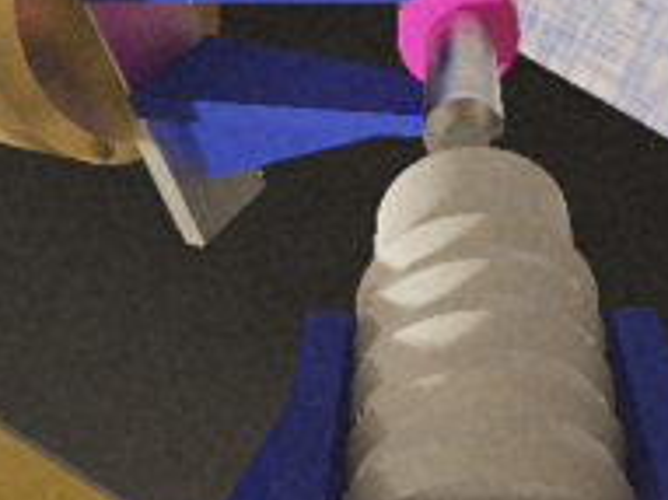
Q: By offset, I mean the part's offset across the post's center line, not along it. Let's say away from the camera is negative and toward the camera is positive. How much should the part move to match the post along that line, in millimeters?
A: -4.6 mm
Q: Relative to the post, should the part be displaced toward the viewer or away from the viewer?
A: Away from the viewer
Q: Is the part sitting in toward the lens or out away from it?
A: in
